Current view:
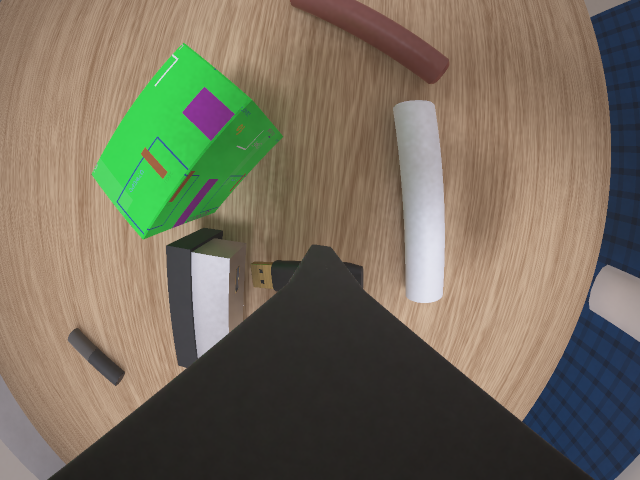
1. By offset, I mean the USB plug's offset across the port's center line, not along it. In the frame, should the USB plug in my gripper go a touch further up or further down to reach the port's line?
down
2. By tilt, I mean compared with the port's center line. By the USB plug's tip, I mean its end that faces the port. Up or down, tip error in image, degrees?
Down 4°
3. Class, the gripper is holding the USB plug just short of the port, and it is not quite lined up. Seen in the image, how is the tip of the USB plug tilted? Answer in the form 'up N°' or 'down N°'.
down 4°
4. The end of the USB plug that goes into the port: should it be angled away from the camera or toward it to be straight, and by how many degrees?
Toward the camera, 20°
